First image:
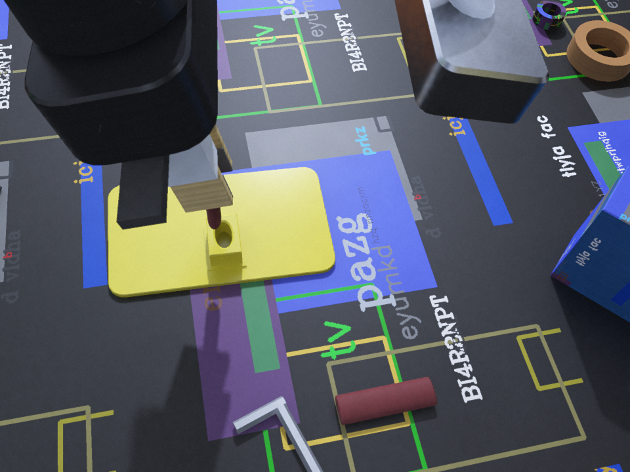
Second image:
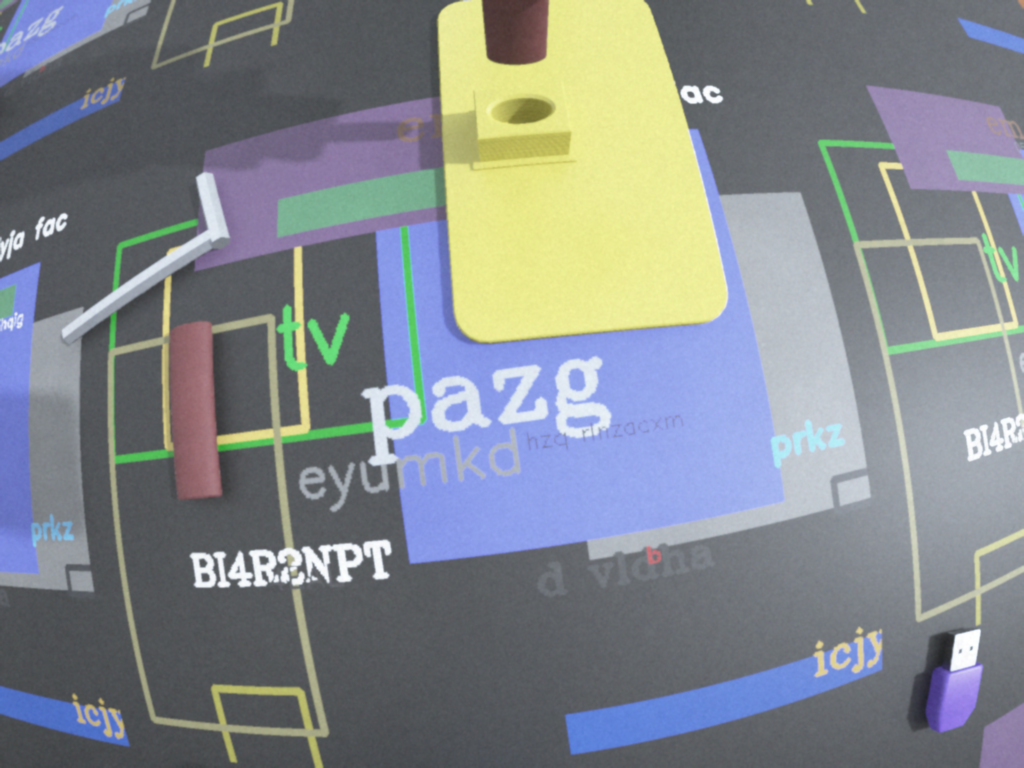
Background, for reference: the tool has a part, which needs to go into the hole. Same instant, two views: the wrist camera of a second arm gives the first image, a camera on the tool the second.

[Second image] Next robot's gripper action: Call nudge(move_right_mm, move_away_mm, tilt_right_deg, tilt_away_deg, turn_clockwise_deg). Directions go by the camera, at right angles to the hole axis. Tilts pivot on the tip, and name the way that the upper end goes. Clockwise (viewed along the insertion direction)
nudge(1.0, -3.5, 0, 0, -5)
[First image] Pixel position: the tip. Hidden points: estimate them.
(214, 218)
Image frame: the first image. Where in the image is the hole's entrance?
(223, 234)
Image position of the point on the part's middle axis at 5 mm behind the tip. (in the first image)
(213, 212)
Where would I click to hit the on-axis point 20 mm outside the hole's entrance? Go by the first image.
(221, 213)
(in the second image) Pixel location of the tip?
(516, 56)
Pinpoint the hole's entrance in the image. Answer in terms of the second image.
(521, 108)
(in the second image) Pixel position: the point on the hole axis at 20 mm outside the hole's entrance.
(520, 59)
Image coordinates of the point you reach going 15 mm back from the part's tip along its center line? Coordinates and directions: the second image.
(515, 13)
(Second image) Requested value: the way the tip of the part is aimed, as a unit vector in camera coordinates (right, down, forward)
[0.01, 0.17, 0.99]
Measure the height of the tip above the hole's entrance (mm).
17.6 mm
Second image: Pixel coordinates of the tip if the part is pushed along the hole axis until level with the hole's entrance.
(517, 99)
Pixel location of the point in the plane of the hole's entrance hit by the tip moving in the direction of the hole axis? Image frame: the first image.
(216, 235)
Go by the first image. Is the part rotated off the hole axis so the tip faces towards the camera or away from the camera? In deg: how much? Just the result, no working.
0°
